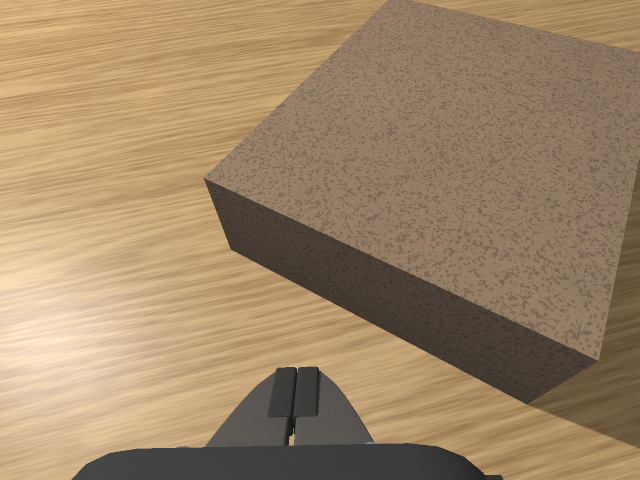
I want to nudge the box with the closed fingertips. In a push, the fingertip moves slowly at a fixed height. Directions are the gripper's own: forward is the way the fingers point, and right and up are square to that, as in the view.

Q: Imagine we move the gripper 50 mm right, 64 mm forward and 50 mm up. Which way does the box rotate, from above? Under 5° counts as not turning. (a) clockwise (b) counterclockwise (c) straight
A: c

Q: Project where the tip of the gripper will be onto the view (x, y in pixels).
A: (419, 179)

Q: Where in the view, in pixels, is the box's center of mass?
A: (444, 153)

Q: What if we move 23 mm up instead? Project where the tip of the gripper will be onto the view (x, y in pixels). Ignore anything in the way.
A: (294, 309)
